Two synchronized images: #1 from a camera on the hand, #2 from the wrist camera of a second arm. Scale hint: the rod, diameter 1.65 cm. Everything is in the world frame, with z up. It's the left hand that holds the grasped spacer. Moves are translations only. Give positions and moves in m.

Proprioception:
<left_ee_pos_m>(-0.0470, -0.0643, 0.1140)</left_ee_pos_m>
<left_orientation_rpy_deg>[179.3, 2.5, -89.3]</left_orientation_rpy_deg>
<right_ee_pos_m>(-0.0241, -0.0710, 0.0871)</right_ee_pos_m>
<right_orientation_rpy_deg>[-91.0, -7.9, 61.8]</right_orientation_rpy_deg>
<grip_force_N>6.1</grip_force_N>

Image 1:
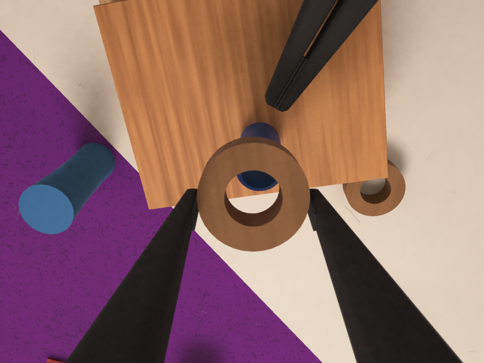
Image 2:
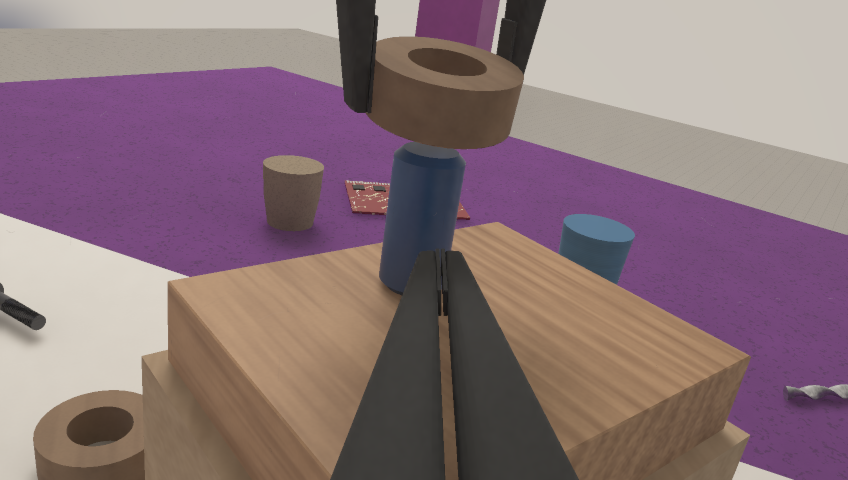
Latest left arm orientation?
[179.3, 2.5, -89.3]
